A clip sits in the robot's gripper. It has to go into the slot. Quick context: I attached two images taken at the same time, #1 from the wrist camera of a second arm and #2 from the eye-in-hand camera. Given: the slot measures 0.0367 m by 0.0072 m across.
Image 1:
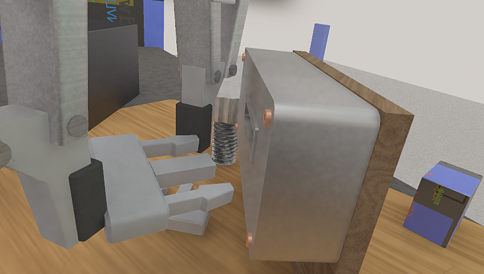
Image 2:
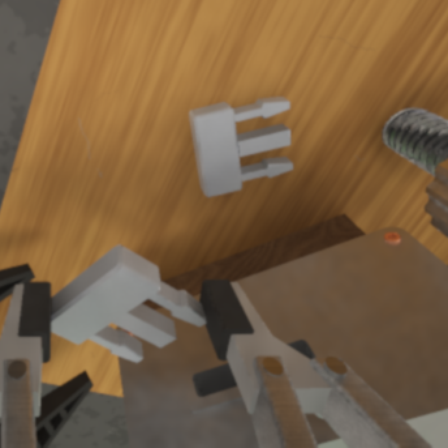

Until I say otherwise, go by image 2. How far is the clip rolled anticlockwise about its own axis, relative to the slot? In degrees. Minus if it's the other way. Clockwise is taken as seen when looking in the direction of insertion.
-9
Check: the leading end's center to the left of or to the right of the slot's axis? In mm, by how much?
Left, 18.1 mm
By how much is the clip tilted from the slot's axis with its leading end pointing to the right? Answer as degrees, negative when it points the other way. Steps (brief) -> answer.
Leading end at (168, 334)
30 mm back along its center line: (95, 296)
If it were straight, that would be at (132, 271)
The difference has a component of 45.1 px to the left
At about 3.34 px/mm, that's 45.1 / 3.34 = 13.5 mm
Its tail end leans asin(13.5 / 30) = 27° that way, so its leading end points to the right
Answer: 27
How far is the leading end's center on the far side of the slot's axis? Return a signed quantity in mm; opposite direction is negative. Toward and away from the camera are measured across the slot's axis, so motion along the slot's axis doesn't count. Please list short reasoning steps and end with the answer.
Image 2: leading end at (168, 334), slot at (251, 368)
Image 1: leading end at (211, 165), slot at (248, 123)
Let g be the gap along the axis, d the offset away from image 2's camera, and s the offset to the right in image 2
s ≈ -18.1 mm
In image 2 it looks 15.3 mm out along the axis: 0.52 g + 0.85 d + 0.1 s = 15.3
In image 1 it looks 11.5 mm out along the axis: 0.99 g + 0.03 d + 0.11 s = 11.5
Solving: g = 13.3 mm, d = 12.0 mm
Answer: 12.0
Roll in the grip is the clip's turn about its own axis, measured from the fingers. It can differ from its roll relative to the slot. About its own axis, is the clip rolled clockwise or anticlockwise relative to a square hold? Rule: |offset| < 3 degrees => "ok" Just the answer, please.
Clockwise
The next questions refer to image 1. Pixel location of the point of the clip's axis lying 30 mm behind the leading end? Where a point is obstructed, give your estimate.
(121, 180)
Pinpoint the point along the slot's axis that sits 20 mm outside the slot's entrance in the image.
(198, 119)
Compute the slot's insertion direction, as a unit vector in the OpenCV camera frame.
[0.99, 0.07, 0.10]
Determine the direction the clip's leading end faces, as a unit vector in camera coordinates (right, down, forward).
[0.86, -0.10, 0.51]
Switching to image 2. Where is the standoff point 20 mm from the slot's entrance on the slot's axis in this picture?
(231, 327)
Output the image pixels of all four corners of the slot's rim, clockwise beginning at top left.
(190, 375), (304, 338), (318, 360), (197, 398)
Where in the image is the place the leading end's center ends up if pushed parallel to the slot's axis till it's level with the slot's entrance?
(182, 359)
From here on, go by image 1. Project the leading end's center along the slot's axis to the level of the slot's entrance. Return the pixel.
(249, 167)
